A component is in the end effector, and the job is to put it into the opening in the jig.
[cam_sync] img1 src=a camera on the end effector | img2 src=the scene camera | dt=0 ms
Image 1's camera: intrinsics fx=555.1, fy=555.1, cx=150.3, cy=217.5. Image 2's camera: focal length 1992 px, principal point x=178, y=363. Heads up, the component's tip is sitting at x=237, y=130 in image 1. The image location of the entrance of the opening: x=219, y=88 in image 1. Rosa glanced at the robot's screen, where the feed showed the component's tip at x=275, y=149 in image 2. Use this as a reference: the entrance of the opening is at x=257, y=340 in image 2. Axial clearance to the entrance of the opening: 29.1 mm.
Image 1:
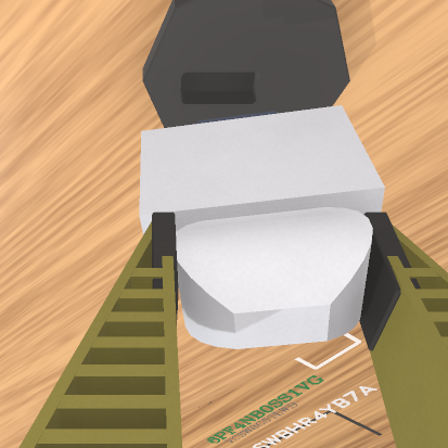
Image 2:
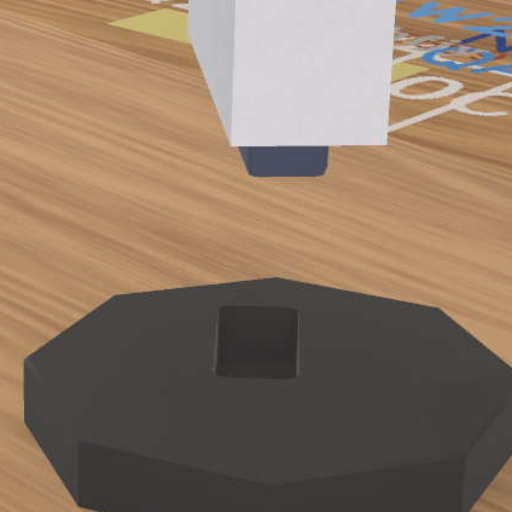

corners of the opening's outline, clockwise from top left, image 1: x=181, y=72, x=260, y=72, x=256, y=104, x=180, y=104
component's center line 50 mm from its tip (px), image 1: x=263, y=248
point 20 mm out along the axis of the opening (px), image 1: x=225, y=119
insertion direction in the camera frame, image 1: [0.00, -0.65, 0.76]
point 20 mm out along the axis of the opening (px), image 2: x=262, y=206
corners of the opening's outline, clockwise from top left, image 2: x=218, y=304, x=299, y=308, x=298, y=380, x=211, y=376
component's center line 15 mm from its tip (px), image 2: x=280, y=39
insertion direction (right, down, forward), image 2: [-0.02, 0.92, 0.40]
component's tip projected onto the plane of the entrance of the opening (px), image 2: x=267, y=348
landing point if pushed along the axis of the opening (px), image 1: x=227, y=84
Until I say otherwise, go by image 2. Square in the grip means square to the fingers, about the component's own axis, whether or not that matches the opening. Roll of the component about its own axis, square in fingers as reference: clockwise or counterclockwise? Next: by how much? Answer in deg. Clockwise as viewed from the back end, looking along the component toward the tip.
counterclockwise, 9°
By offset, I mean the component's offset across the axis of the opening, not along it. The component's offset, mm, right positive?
1.5 mm
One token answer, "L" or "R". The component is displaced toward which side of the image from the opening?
R
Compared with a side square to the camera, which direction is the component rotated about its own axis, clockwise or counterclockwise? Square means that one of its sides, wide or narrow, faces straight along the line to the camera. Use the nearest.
counterclockwise
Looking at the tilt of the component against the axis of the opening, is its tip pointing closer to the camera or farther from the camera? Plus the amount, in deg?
0°
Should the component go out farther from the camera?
Yes
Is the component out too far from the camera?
No
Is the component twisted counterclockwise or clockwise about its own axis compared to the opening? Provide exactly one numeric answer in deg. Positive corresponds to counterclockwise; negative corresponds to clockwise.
9
